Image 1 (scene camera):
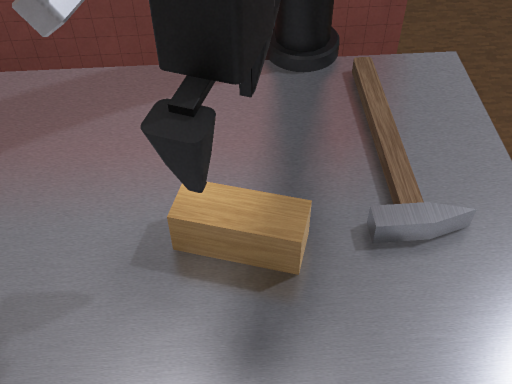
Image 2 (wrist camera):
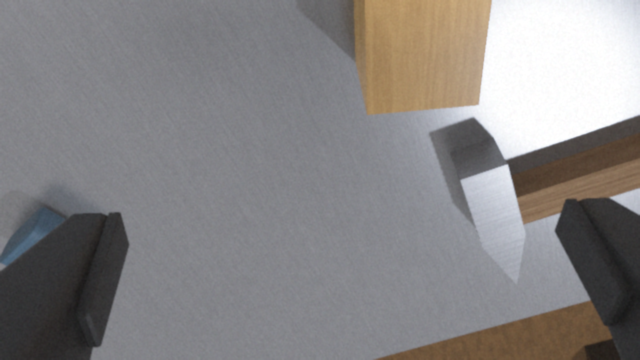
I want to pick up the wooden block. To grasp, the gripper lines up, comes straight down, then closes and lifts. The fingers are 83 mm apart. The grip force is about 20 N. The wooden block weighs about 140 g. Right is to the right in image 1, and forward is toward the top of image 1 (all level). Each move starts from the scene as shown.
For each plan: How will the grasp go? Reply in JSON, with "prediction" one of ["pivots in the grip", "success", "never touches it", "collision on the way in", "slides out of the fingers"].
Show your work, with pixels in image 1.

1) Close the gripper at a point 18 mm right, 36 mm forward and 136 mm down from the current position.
Open fingertips: [238, 263] and [269, 190]
Their height above the table: 28 mm
Way in: clear.
The fingers overlap it by 17 mm from their tips.
Width at the pads: 45 mm
Once gripped, the pads press on it head-on.
Weight: about 140 g
Center of mass: [240, 225], 13 mm horizontally from the middle of where it's gripped
The pads can hold that.
Answer: {"prediction": "success"}

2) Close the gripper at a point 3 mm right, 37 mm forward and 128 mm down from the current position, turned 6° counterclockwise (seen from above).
Open fingertips: [225, 257] and [247, 182]
Their height above the table: 35 mm
Way in: clear.
The fingers overlap it by 10 mm from their tips.
Width at the pads: 45 mm
Once gripped, the pads press on it head-on.
Weight: about 140 g
Center of mass: [240, 225], 3 mm horizontally from the middle of where it's gripped
The pads can hold that.
Answer: {"prediction": "success"}

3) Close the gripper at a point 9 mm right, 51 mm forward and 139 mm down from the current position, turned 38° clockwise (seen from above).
Open fingertips: [203, 235] and [282, 194]
Their height above the table: 24 mm
Way in: a finger hits the wooden block at [203, 223].
Answer: {"prediction": "collision on the way in"}
